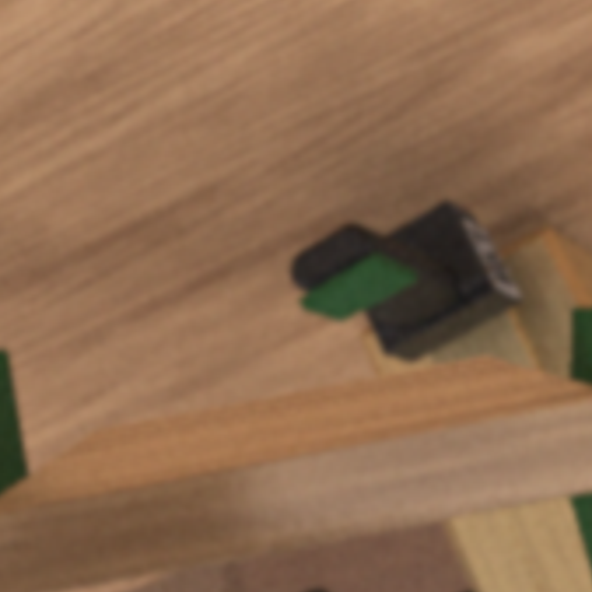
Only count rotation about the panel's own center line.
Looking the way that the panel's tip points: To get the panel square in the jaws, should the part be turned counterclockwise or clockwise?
clockwise
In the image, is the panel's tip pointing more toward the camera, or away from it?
away
